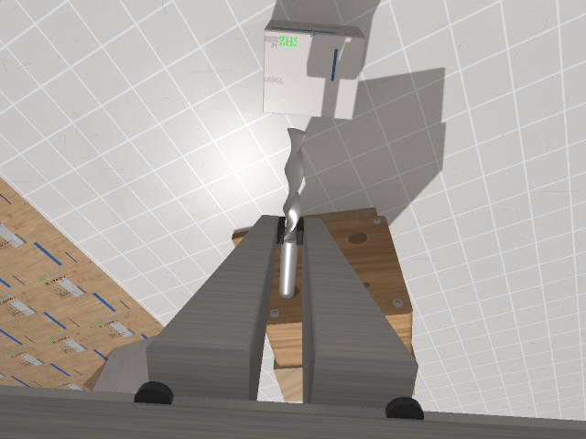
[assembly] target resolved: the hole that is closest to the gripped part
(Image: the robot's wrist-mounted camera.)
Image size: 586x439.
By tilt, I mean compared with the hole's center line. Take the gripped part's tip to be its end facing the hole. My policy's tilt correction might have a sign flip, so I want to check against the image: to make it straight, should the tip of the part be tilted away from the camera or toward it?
The tip should be tilted toward the camera.

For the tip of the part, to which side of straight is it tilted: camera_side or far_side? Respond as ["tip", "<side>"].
["tip", "far_side"]

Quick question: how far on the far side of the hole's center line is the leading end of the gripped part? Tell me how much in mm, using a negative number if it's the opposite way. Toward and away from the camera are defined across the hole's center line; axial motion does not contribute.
-3

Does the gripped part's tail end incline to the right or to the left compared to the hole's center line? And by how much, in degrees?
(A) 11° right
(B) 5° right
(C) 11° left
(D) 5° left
A

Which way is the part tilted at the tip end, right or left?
Left
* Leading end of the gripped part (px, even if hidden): x=286, y=293
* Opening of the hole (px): x=291, y=291
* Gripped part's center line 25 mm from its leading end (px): x=288, y=256
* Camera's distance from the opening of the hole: 17.1 cm
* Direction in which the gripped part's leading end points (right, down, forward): [-0.05, 0.75, 0.66]
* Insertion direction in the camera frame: [0.17, 0.80, 0.57]
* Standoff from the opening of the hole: 3 mm
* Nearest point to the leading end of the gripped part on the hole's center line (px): x=290, y=287
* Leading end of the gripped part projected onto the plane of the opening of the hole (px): x=287, y=296
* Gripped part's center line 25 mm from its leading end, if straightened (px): x=275, y=252
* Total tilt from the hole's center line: 14°
